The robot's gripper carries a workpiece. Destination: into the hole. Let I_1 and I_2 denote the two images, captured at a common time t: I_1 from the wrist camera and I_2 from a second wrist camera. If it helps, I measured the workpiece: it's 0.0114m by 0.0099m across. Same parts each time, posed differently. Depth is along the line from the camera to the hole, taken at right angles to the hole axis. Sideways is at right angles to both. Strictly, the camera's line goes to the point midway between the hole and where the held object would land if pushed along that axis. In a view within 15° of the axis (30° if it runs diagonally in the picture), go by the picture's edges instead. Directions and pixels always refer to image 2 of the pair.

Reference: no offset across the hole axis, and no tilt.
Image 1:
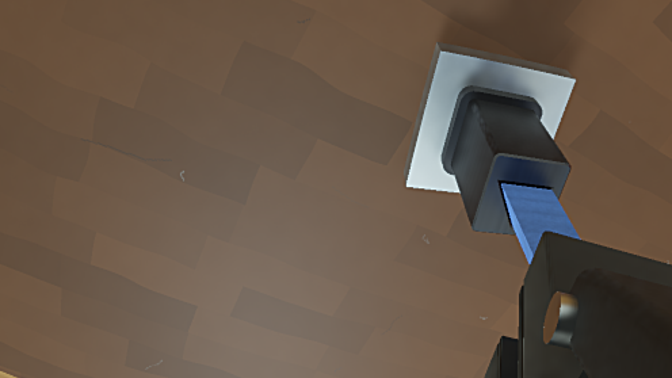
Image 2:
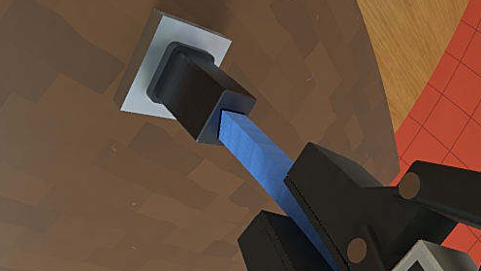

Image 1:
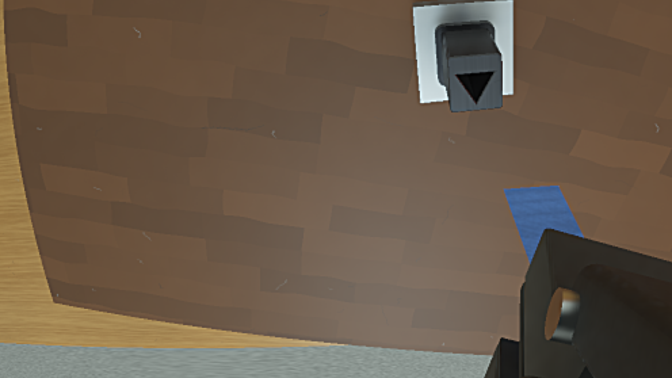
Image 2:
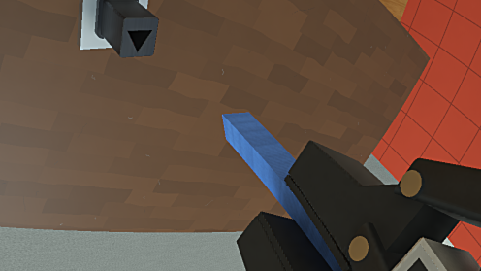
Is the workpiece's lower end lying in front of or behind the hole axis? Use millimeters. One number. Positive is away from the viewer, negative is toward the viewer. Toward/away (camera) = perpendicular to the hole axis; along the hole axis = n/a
0.2
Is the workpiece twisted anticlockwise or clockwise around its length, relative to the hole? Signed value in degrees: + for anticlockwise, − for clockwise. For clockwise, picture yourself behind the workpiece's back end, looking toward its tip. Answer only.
-3.7
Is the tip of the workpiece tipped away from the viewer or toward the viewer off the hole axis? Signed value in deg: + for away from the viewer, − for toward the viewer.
-0.8
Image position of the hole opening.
(139, 38)
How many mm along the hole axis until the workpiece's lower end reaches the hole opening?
68.0 mm
